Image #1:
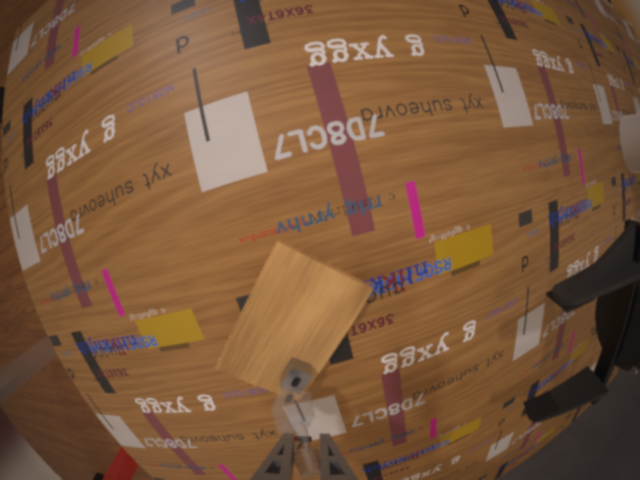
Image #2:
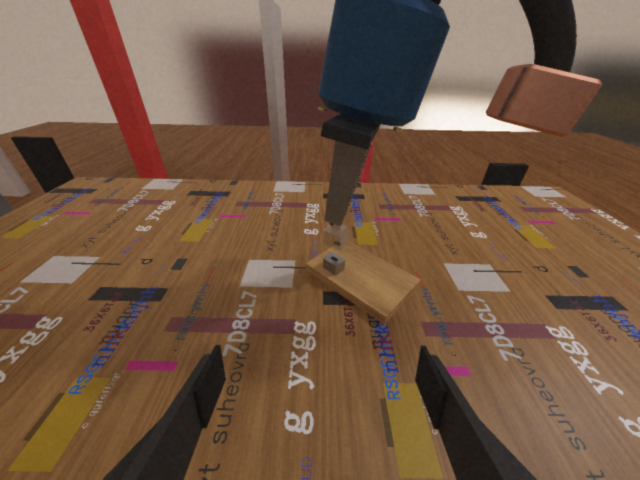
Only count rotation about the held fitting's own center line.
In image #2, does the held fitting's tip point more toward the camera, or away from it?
away
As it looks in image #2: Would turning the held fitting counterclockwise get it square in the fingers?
yes
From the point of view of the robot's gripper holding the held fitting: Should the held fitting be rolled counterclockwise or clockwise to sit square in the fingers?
counterclockwise
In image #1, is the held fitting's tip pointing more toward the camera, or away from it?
away
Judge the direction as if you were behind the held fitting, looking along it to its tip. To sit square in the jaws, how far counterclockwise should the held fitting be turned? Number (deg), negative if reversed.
21
